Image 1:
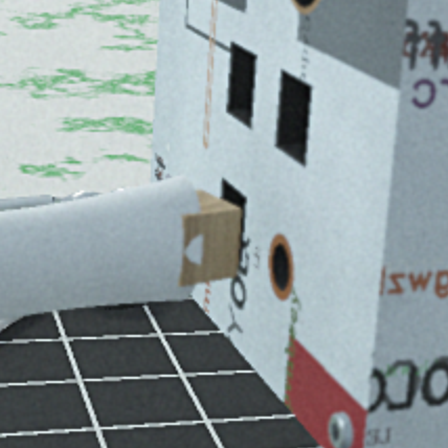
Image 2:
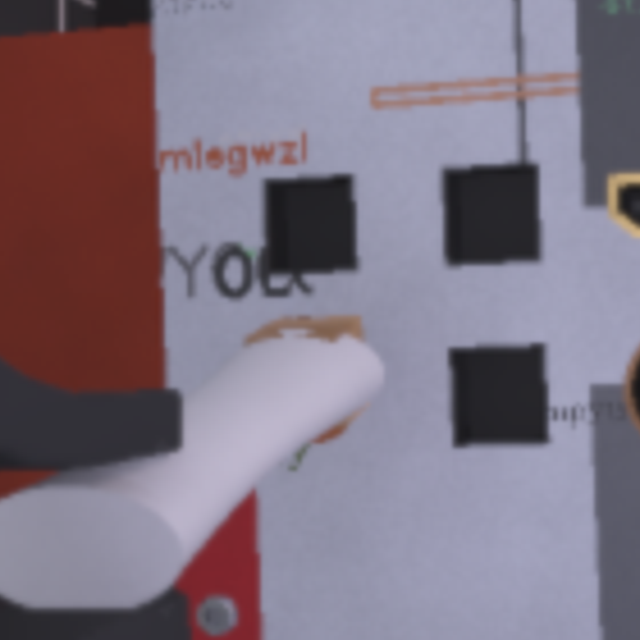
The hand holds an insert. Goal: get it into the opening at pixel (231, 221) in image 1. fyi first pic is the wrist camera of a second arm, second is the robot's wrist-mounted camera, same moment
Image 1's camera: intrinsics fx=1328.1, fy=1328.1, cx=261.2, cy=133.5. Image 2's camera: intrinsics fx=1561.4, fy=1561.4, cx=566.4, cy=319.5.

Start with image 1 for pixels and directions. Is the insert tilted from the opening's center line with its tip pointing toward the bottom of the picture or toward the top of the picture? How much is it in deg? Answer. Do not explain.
up, 5°
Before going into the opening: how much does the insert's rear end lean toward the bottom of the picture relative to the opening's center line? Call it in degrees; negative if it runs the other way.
5
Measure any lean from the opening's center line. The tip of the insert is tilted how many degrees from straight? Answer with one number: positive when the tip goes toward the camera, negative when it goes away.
-13°
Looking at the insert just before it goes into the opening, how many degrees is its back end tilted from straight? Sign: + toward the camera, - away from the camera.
+13°
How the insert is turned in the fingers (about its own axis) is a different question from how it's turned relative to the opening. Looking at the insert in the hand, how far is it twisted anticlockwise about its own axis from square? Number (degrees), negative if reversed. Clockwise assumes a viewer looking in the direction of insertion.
0
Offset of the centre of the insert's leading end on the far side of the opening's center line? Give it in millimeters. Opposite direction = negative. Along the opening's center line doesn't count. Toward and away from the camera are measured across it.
-16
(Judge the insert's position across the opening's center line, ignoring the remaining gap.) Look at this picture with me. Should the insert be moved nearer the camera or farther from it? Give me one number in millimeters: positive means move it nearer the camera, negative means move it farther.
-16 mm
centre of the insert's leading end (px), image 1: [220, 232]
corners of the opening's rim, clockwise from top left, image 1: [222, 179], [245, 199], [241, 265], [218, 242]
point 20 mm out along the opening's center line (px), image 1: [107, 227]
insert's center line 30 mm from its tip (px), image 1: [28, 261]
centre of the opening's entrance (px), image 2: [309, 225]
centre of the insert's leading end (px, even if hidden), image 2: [324, 360]
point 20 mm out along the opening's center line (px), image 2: [241, 212]
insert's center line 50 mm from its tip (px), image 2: [118, 516]
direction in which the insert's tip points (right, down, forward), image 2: [0.19, -0.23, 0.95]
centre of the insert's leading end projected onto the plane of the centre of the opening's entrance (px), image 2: [347, 358]
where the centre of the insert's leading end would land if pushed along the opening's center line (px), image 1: [270, 229]
